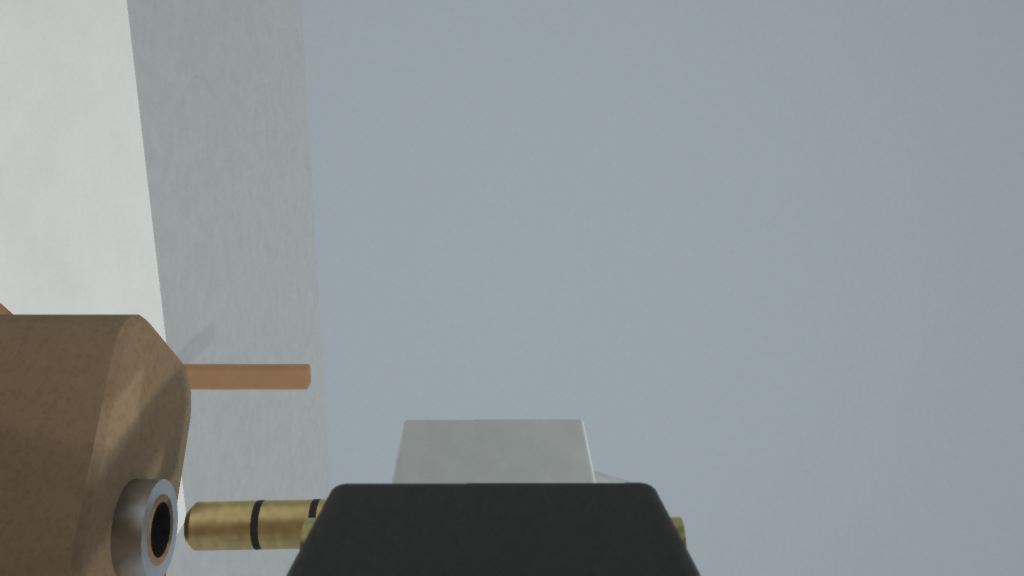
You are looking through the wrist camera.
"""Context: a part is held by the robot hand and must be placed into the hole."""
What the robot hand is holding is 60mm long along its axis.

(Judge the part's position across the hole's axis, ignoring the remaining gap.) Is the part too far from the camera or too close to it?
Too far from the camera, by 2.3 mm.
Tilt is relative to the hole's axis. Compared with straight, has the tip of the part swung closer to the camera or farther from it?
farther
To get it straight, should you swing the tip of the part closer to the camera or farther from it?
closer
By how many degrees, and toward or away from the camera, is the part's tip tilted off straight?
2 degrees, away from the camera.
